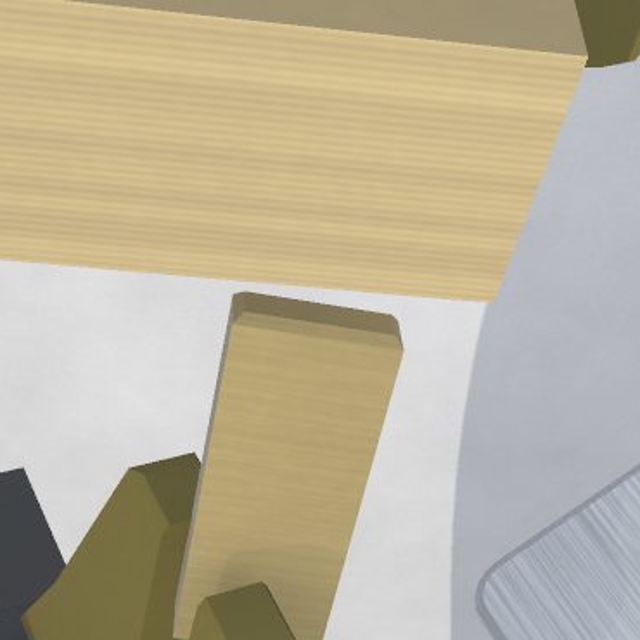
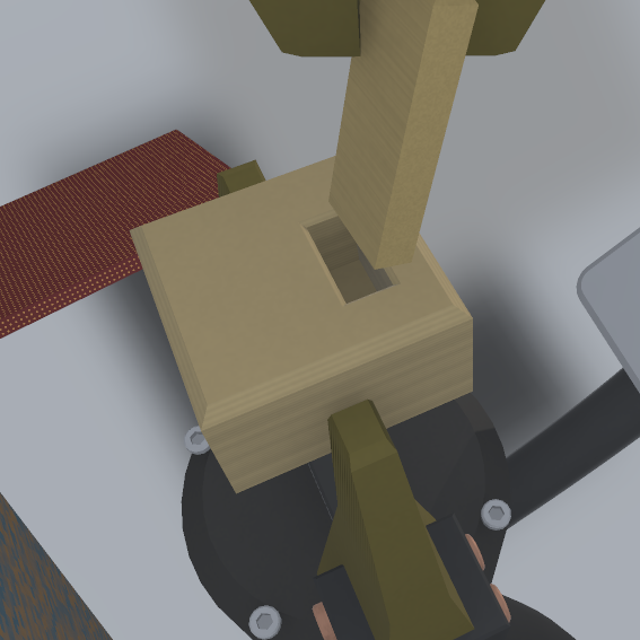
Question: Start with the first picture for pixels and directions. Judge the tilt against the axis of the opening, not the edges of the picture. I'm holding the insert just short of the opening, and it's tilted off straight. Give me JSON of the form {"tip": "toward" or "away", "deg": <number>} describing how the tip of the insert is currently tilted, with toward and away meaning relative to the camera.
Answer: {"tip": "away", "deg": 18}
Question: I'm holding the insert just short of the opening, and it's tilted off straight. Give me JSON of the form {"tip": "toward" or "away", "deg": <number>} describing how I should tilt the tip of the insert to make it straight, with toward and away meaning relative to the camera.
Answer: {"tip": "toward", "deg": 18}
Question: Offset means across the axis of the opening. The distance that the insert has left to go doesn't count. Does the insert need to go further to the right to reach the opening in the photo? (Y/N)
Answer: N
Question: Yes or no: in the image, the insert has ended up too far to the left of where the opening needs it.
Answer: No
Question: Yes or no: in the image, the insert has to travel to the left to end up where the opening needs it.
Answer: Yes
